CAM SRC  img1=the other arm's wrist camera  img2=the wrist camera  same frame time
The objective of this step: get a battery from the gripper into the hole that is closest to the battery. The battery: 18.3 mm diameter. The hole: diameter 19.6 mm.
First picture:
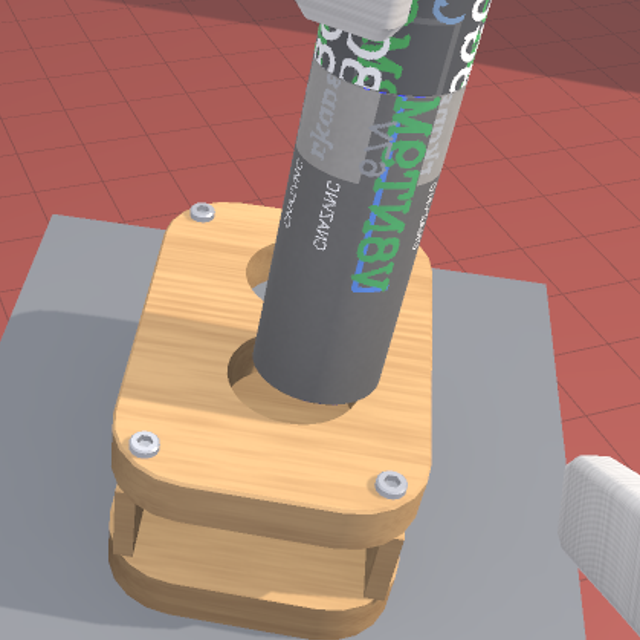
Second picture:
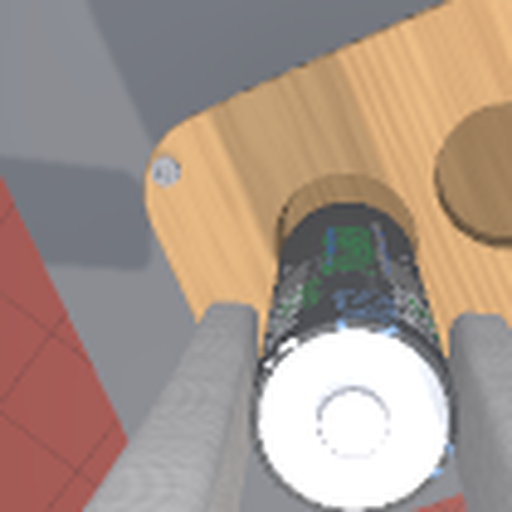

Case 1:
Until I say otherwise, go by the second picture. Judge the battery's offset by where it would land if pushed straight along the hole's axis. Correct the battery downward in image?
No
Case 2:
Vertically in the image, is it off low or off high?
Low
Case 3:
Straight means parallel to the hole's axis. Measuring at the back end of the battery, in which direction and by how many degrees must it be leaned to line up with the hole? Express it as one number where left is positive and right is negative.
+8°
